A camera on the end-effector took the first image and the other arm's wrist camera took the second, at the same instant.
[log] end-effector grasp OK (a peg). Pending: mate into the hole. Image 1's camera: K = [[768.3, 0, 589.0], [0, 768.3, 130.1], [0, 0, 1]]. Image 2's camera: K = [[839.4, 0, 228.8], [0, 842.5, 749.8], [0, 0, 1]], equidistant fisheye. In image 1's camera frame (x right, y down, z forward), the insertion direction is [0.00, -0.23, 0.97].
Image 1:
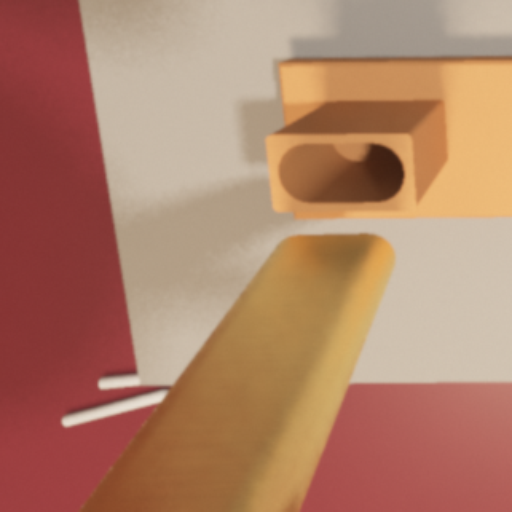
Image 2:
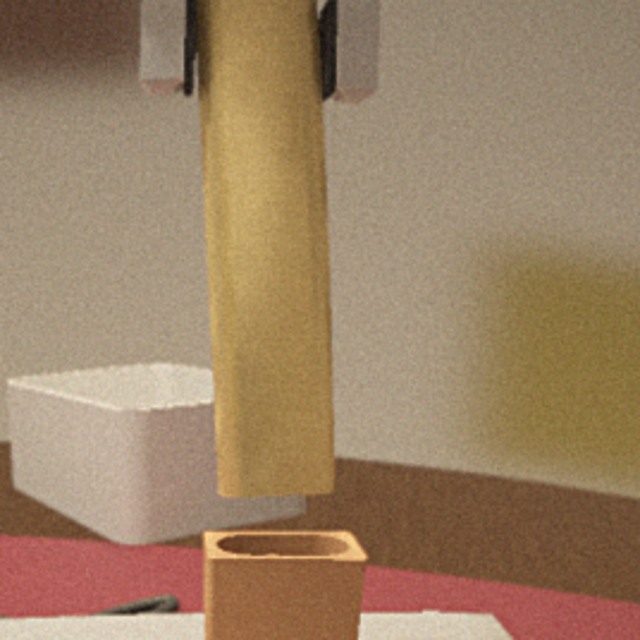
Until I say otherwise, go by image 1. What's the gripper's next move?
Swing the peg's tail end 3° left and 4° up in the image, pivoting on its tip. Shift the peg 14.3 mm up in the image. Then guide it straight in.
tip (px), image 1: (335, 258)
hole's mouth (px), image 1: (341, 173)
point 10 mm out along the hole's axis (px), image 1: (323, 189)
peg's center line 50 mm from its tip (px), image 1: (226, 452)
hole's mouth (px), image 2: (283, 544)
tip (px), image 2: (277, 490)
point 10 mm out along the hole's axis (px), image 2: (285, 488)
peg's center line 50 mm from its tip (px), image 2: (267, 221)
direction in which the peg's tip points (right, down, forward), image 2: [0.05, 0.88, 0.48]
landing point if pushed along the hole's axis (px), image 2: (275, 520)
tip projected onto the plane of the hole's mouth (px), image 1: (345, 246)
